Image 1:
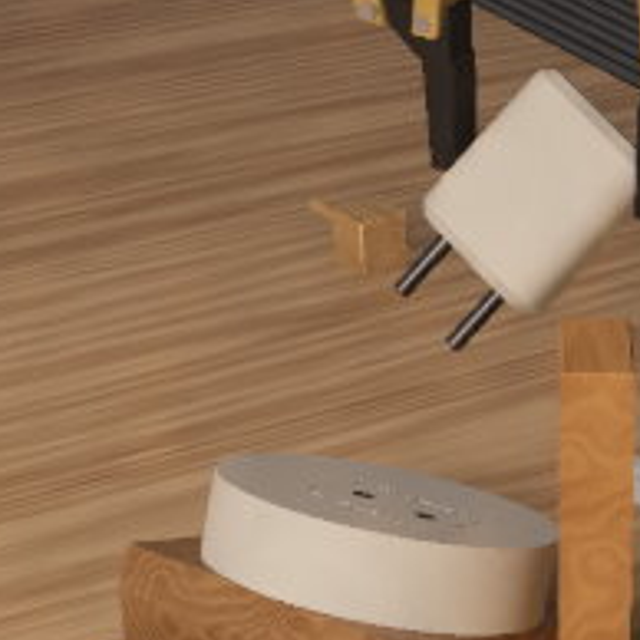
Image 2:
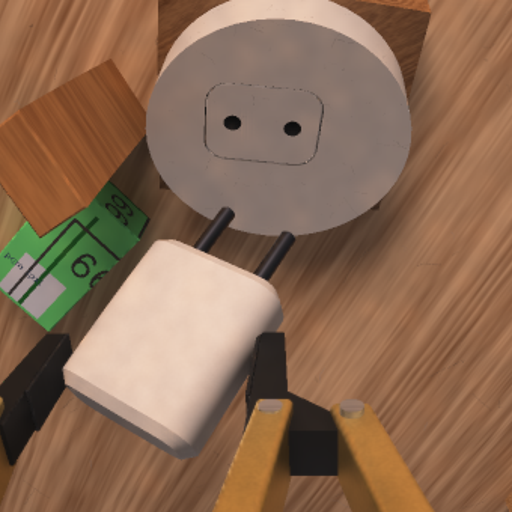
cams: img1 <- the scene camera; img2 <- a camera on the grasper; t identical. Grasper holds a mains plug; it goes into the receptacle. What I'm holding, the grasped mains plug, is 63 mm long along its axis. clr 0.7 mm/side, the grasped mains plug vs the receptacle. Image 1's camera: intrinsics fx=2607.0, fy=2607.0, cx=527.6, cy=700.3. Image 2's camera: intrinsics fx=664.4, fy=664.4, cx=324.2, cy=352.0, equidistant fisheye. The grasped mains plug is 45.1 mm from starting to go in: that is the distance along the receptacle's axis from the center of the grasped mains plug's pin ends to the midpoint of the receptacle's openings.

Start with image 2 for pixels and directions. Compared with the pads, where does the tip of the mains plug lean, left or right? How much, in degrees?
Right, 29 deg
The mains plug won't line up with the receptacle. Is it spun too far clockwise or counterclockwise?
It's spun 8° too far counterclockwise.
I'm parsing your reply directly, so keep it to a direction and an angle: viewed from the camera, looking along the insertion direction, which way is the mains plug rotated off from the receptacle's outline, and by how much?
counterclockwise 8°
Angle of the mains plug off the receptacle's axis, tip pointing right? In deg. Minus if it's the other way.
26
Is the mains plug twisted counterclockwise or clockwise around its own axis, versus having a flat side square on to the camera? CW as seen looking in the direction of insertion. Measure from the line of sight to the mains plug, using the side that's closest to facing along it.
Counterclockwise
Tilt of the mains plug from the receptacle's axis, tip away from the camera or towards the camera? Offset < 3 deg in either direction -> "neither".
Towards
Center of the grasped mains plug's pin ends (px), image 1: (425,319)
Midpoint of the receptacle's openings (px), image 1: (394,505)
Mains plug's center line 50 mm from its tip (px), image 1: (568,162)
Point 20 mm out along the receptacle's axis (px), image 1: (410,424)
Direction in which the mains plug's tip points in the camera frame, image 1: [-0.68, 0.70, 0.23]
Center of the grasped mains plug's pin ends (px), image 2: (258,222)
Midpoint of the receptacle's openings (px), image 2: (262,125)
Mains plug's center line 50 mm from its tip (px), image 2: (152,376)
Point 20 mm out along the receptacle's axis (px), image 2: (257,163)
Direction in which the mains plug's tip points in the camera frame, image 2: [0.48, -0.80, 0.36]
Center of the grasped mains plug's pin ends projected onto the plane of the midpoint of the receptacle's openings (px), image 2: (269,128)
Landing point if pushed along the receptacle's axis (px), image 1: (389,502)
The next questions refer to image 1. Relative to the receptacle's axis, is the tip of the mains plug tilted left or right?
Left
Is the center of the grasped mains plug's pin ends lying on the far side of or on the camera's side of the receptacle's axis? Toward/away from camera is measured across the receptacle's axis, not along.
Far side
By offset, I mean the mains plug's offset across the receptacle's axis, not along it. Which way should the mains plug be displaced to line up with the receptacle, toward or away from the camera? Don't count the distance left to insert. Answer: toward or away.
toward
